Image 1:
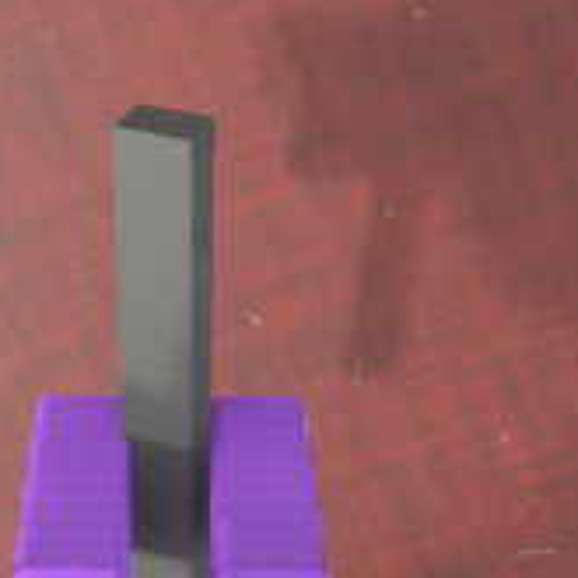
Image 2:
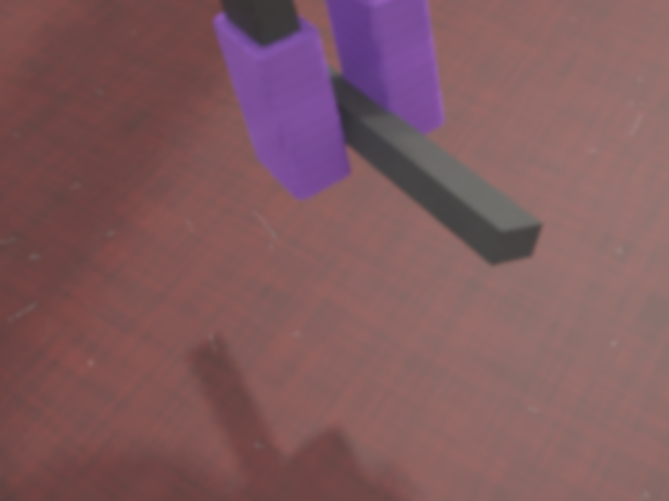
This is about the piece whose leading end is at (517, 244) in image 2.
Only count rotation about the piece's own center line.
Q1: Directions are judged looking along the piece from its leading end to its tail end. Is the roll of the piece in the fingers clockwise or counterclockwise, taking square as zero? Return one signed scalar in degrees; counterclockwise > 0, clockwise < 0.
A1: -24
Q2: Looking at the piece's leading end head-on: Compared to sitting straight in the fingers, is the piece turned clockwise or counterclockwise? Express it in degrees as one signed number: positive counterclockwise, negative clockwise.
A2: -24
